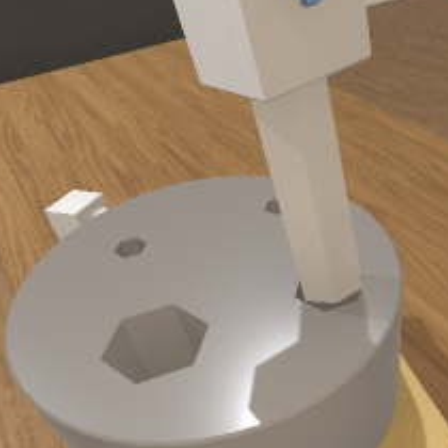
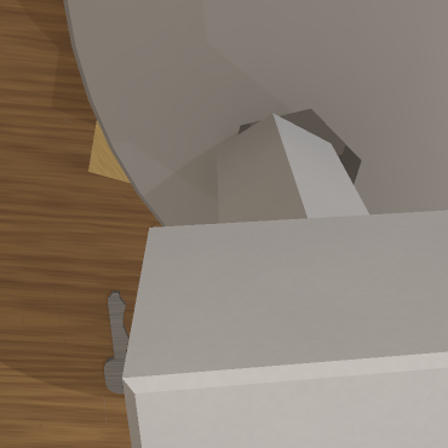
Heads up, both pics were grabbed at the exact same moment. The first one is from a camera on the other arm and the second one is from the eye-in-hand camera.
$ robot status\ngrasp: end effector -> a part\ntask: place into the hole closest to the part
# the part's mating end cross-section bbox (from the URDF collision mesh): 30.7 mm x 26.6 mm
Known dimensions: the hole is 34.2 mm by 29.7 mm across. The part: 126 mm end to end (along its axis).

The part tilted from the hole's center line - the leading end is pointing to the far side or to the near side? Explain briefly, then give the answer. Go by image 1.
Leading end at [331, 284]
50 mm back along its center line: [308, 178]
If it were straight, that would be at [322, 183]
The difference has a component of 7.6 px to the far side
At about 1.39 px/mm, that's 7.6 / 1.39 = 5.5 mm
Its tail end leans asin(5.5 / 50) = 6° that way, so its leading end points to the near side
Final answer: Near side
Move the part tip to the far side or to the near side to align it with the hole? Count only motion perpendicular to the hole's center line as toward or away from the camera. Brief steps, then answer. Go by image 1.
Image 1: leading end at [331, 284], hole at [329, 286]
Image 2: leading end at [275, 178], hole at [292, 176]
Let g be the gap along the axis, d the offset away from image 1's camera, and s the offset to the right in image 1
s ≈ 1.3 mm
In image 1 it looks 0.9 mm out along the axis: 0.76 g + 0.65 d = 0.9
In image 2 it looks -3.7 mm across the axis (right is positive): 0.92 d - 0.39 s = -3.7
Solving: g = 4.2 mm, d = -3.5 mm
Final answer: Far side
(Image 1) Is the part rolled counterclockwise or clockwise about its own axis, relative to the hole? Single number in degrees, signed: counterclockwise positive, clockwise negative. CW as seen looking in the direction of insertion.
17
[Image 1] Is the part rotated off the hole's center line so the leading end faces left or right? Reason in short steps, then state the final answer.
Leading end at [331, 284]
50 mm back along its center line: [308, 178]
If it were straight, that would be at [322, 183]
The difference has a component of 14.5 px left
At about 2.58 px/mm, that's 14.5 / 2.58 = 5.6 mm
Its tail end leans asin(5.6 / 50) = 6° that way, so its leading end points right
Final answer: Right
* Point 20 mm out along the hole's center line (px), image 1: [325, 251]
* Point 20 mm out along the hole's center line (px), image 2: [286, 205]
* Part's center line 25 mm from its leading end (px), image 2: [284, 213]
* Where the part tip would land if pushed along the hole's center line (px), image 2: [276, 172]
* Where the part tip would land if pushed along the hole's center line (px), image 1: [332, 291]
